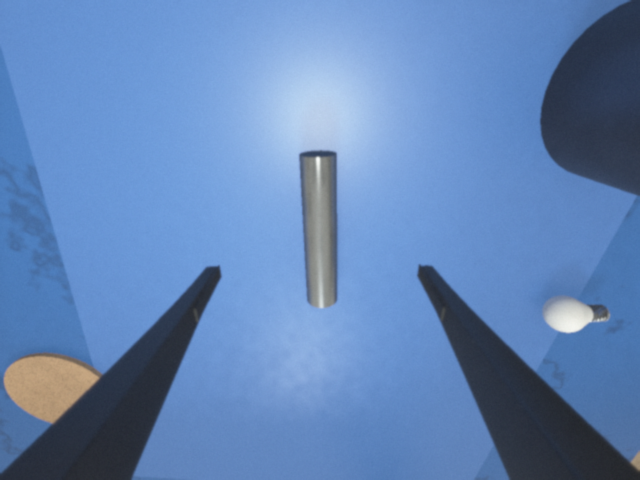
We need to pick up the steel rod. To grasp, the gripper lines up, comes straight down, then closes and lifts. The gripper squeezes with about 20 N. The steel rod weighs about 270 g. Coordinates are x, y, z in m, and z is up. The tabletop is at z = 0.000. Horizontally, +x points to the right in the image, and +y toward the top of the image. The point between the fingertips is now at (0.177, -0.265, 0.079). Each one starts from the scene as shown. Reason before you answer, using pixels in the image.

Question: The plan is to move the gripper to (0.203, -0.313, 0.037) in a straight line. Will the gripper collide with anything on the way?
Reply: Path of the gripper's tip: (319, 270) to (362, 301)
Height above the table: 0.079 m to 0.037 m
Nothing is in the way.
Answer: No

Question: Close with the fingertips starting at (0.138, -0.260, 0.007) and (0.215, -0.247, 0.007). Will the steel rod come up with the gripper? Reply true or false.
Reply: Open fingertips: (253, 200) and (384, 178)
Their height above the table: 0.007 m
Way in: clear.
The fingers overlap it by 0.014 m from their tips.
Width at the pads: 0.021 m
Once gripped, the pads press on it about 5° from head-on.
Weight: about 270 g
Center of mass: (320, 234), 0.028 m horizontally from the middle of where it's gripped
The pads can hold that.
Answer: true

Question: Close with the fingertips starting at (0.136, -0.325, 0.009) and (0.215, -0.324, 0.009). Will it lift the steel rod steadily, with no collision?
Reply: Open fingertips: (259, 290) and (374, 290)
Their height above the table: 0.009 m
Way in: clear.
The fingers overlap it by 0.012 m from their tips.
Width at the pads: 0.020 m
Once gripped, the pads press on it head-on.
Weight: about 270 g
Center of mass: (320, 234), 0.044 m horizontally from the middle of where it's gripped
The pads can hold that.
Answer: Yes
